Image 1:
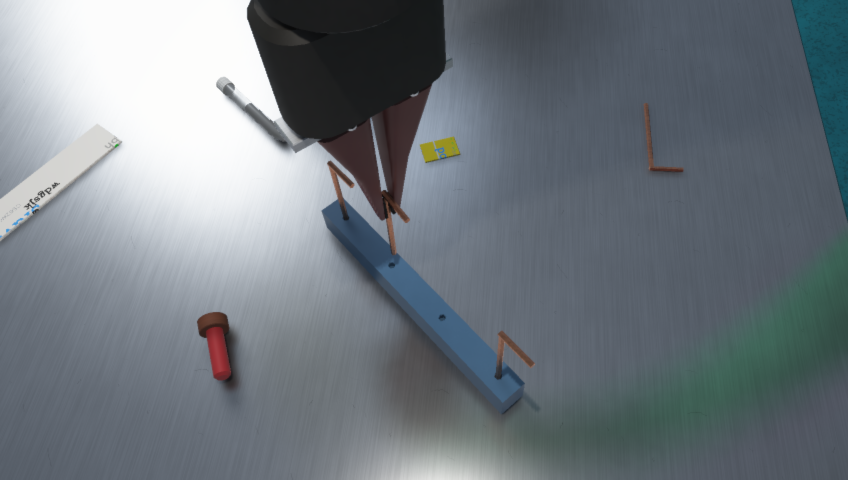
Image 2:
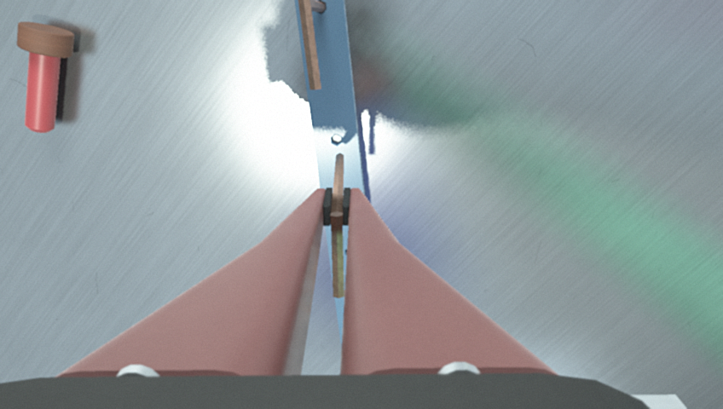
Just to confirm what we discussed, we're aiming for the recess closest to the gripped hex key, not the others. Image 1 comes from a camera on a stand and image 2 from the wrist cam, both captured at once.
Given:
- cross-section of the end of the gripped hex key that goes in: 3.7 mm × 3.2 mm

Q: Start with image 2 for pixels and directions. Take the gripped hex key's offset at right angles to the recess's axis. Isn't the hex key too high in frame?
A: No
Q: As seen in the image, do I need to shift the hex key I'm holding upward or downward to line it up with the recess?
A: upward
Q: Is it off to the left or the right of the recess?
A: right
